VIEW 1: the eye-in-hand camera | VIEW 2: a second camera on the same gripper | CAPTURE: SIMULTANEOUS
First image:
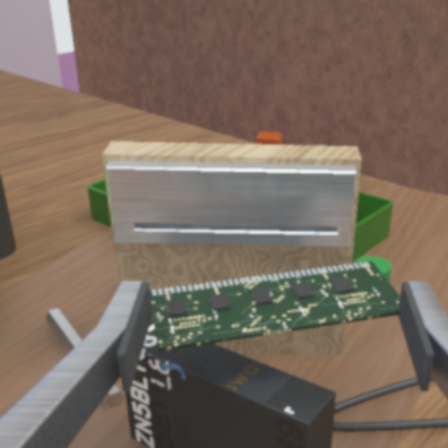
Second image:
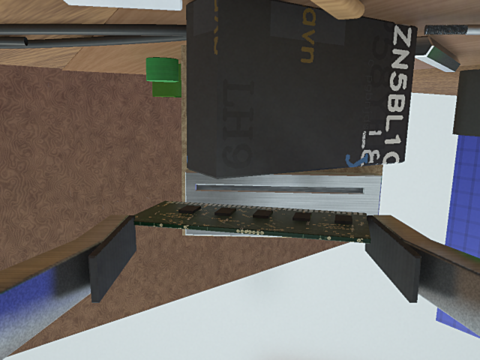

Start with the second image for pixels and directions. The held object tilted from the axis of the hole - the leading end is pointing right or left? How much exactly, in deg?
Right, 15 deg

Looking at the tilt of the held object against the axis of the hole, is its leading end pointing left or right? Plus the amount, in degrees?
Right, 15 deg

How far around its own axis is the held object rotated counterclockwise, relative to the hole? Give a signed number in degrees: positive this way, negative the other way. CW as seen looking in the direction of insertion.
1
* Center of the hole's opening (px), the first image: (236, 228)
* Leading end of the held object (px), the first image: (264, 276)
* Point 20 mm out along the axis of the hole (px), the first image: (233, 251)
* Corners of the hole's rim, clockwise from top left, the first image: (136, 223), (335, 227), (334, 233), (137, 229)
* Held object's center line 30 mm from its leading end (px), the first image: (287, 324)
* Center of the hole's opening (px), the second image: (280, 189)
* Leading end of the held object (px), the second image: (259, 208)
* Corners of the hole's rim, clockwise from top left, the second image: (198, 184), (361, 188), (361, 193), (198, 189)
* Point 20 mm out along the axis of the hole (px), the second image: (284, 198)
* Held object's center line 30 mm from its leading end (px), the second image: (240, 228)
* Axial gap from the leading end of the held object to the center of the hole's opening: 39.1 mm
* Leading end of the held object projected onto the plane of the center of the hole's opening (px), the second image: (255, 188)
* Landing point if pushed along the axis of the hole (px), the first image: (265, 229)

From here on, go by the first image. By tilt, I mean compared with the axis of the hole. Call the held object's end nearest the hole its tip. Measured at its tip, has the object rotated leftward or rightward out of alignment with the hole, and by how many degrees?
Leftward, 15°

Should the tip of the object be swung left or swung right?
It should be swung right.

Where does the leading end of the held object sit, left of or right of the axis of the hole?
Right
